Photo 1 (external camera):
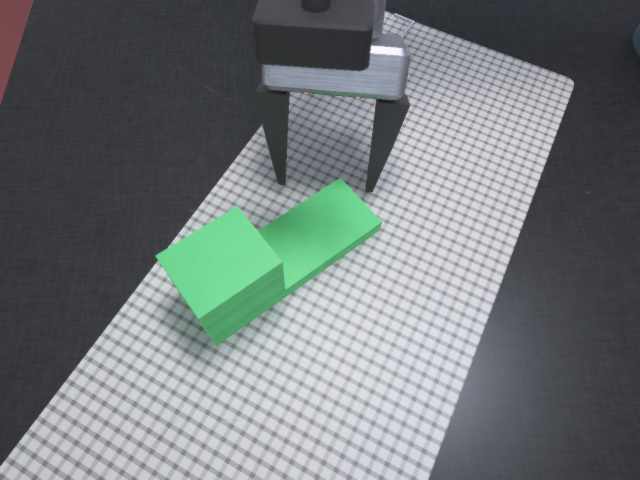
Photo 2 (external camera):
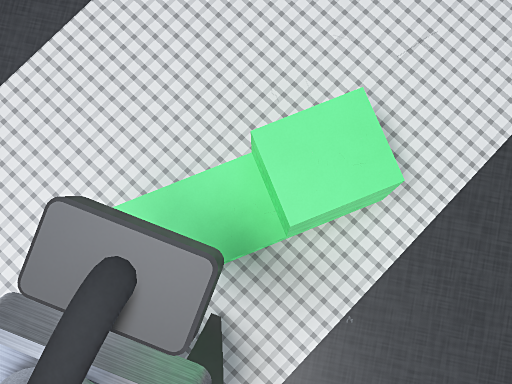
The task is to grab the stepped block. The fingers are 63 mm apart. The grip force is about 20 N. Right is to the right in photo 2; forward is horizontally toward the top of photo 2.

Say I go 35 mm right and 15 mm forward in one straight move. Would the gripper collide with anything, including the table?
Yes.
